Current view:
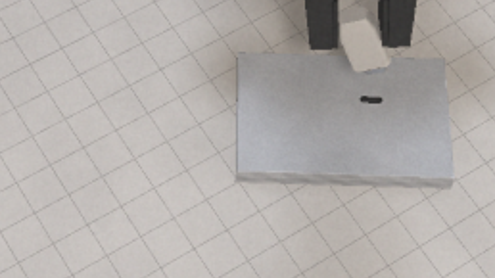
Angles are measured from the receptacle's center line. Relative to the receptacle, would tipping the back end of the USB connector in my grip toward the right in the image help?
Yes
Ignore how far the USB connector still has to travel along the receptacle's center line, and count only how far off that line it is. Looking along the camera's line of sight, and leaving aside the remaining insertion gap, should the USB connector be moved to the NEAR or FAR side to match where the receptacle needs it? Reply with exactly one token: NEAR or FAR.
NEAR
